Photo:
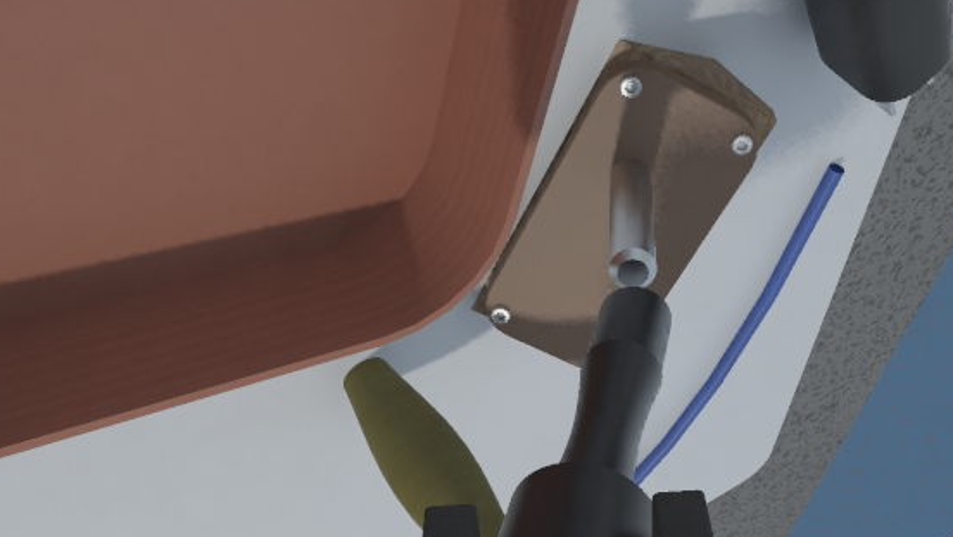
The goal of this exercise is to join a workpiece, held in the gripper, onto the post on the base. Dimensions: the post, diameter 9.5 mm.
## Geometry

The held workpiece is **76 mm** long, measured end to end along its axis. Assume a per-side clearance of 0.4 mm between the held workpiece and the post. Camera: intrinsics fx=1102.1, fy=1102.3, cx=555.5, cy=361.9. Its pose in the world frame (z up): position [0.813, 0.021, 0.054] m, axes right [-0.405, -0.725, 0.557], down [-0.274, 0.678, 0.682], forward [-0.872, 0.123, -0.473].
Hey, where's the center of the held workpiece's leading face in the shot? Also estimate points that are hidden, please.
[635, 317]
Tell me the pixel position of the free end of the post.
[633, 273]
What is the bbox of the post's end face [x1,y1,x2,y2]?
[617, 259, 648, 286]
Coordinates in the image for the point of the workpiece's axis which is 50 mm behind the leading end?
[592, 489]
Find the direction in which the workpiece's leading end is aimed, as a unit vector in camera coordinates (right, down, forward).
[0.19, -0.56, 0.81]
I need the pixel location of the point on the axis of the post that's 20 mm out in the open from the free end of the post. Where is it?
[634, 327]
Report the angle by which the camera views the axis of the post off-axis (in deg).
29°
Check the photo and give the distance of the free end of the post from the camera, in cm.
21.7 cm
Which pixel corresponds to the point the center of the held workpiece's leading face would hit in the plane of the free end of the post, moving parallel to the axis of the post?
[634, 286]
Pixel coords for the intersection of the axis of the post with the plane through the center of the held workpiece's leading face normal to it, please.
[633, 303]
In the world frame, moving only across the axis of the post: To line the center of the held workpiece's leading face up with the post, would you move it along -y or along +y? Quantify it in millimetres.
-y, 2 mm
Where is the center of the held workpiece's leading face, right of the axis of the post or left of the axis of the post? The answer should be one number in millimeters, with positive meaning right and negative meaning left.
0
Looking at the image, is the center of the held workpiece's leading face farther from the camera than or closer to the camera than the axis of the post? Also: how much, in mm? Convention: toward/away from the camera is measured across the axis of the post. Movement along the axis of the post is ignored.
Farther, 3 mm
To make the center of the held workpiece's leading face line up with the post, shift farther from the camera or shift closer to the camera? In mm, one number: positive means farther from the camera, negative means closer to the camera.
-3
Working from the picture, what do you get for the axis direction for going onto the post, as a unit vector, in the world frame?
[-0.59, -0.31, -0.75]
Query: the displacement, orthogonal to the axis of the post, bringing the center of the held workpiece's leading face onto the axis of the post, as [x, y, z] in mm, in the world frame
[2.3, -1.5, -1.1]
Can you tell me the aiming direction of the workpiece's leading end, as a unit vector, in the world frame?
[-0.63, -0.42, -0.66]
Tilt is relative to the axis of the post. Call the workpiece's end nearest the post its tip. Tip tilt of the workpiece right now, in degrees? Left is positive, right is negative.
-8°
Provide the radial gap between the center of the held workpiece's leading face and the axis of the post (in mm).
3 mm
